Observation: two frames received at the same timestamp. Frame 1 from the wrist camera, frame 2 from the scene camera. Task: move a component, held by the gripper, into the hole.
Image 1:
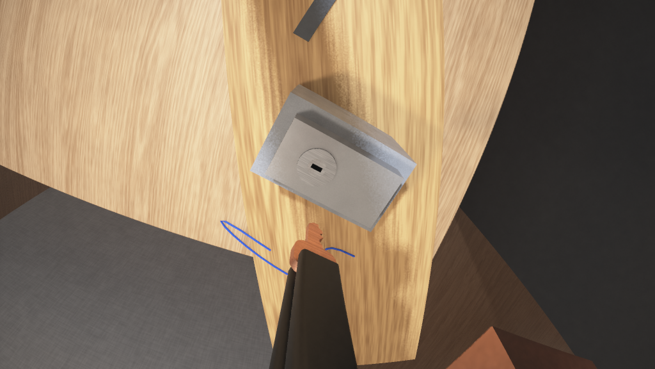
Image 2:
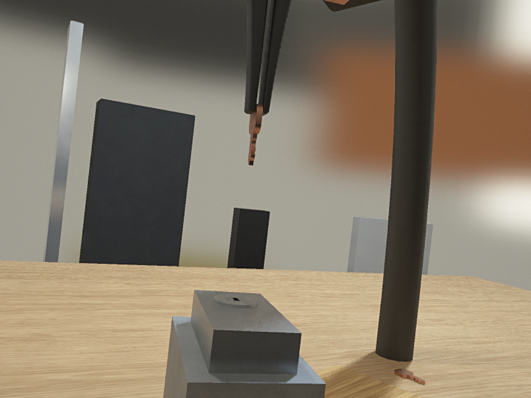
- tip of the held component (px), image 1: x=314, y=225
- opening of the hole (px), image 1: x=316, y=167
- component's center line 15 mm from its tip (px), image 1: x=314, y=242
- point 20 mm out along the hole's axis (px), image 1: x=316, y=177
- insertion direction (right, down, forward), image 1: [-0.01, -0.37, 0.93]
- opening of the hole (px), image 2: x=235, y=299
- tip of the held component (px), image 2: x=250, y=165
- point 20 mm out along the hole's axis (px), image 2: x=239, y=268
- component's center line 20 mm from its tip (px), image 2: x=254, y=134
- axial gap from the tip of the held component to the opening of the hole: 86.3 mm
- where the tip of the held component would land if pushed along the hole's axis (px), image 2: x=235, y=299
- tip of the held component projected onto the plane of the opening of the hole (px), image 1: x=316, y=168
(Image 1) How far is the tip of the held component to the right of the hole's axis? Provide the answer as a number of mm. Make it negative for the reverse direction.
0.0
